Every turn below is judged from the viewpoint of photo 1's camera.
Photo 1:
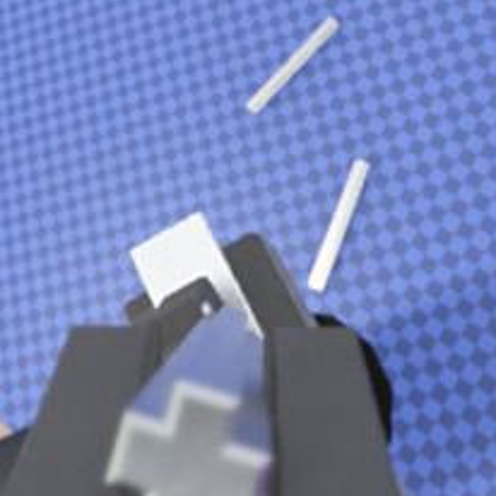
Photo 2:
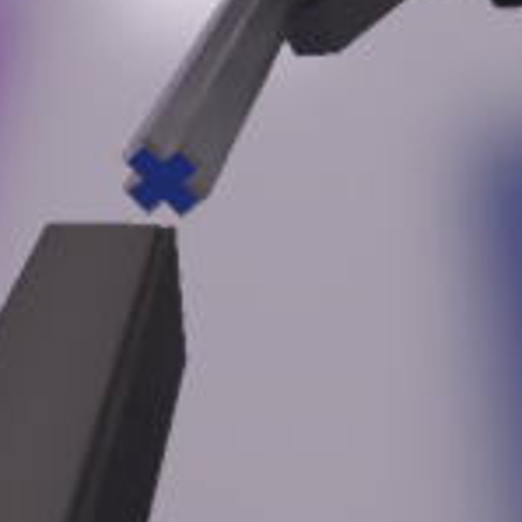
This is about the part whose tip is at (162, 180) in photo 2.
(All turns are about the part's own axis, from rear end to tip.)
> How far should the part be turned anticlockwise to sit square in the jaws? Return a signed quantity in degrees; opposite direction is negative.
+15
